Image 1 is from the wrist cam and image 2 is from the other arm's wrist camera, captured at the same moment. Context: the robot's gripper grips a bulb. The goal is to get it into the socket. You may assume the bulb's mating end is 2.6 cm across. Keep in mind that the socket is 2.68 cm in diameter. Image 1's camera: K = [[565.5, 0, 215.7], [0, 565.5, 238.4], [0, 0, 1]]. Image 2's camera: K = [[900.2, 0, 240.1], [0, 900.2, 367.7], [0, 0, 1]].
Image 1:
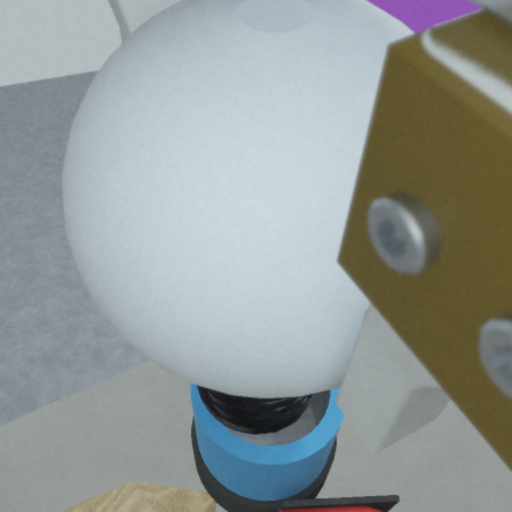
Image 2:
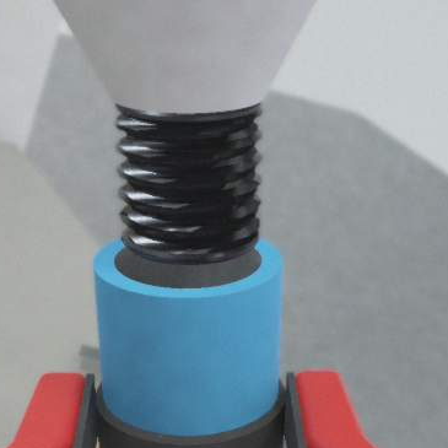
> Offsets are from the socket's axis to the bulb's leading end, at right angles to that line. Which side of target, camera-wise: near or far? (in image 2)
Far.
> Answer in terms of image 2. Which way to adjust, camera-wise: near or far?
Near.
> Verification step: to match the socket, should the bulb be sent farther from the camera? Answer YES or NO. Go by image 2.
NO
